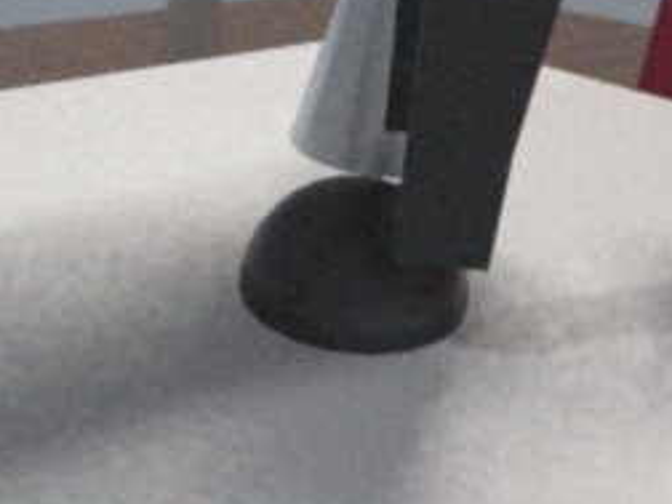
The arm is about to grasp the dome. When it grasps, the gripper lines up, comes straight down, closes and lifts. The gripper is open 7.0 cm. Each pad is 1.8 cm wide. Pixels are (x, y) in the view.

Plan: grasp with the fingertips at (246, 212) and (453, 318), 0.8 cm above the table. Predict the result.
It's held firmly, and lifts cleanly.
